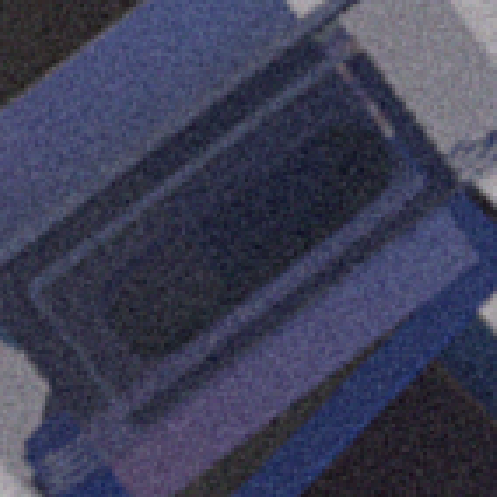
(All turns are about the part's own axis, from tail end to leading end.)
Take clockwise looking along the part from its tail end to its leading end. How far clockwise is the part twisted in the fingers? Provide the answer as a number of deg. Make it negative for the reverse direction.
-8
